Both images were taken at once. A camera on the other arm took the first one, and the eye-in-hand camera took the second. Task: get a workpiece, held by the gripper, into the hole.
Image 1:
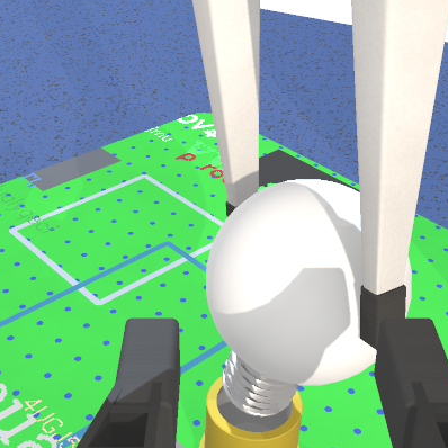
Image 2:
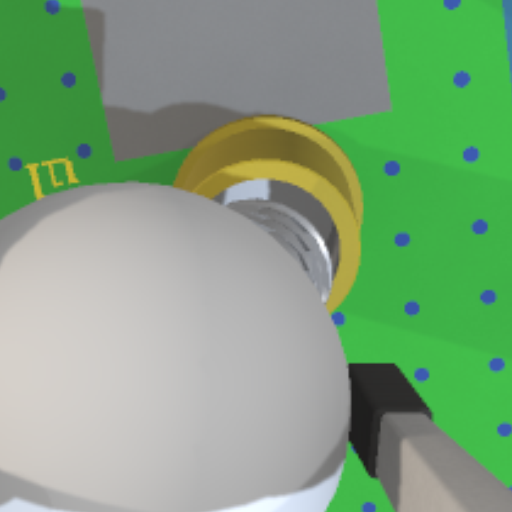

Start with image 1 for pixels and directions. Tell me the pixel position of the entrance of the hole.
x=254, y=401
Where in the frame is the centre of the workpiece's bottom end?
x=257, y=384
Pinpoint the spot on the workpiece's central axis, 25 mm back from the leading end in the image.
x=275, y=345
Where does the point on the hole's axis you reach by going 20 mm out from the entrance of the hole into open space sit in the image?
x=258, y=360
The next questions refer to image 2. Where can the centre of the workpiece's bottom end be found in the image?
x=262, y=268
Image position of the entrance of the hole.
x=263, y=251
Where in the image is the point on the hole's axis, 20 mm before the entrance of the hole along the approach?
x=262, y=288
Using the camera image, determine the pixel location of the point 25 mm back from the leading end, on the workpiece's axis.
x=213, y=316
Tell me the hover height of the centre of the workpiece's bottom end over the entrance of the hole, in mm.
8.6 mm
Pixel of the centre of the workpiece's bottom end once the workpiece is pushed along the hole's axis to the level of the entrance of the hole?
x=263, y=253
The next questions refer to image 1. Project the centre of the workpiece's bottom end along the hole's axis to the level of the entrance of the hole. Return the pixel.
x=255, y=401
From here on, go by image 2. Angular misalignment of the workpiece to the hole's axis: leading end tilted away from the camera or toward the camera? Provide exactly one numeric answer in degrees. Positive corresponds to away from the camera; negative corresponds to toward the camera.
-1
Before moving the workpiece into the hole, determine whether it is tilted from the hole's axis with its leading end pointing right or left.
Right
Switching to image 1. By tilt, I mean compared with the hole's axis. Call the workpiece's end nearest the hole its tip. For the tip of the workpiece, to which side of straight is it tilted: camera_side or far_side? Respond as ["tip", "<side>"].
["tip", "far_side"]
